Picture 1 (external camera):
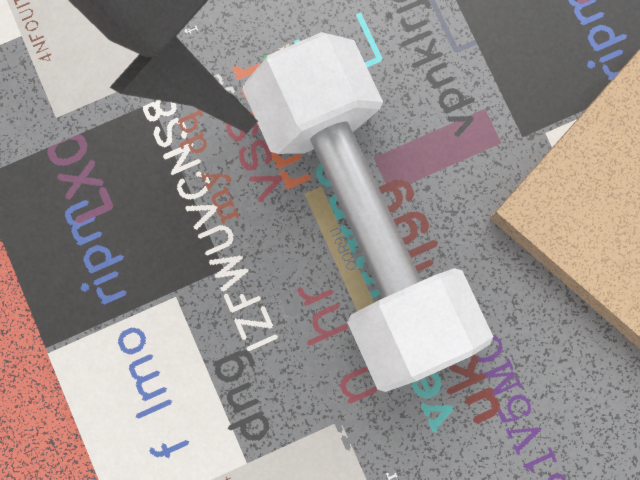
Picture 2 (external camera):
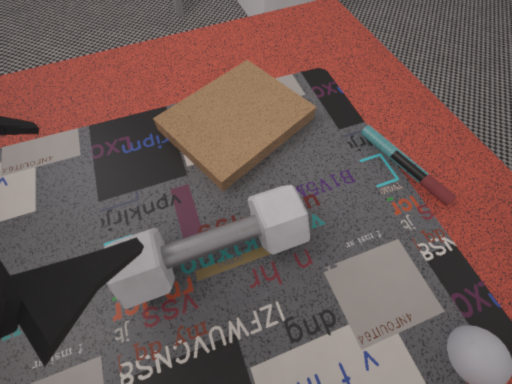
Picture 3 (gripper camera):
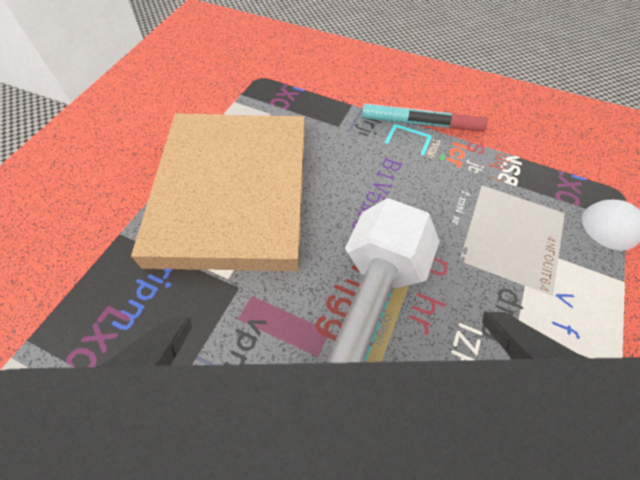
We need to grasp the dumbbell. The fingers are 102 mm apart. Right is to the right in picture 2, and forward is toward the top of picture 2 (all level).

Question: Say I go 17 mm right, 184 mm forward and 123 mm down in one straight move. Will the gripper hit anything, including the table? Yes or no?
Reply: No
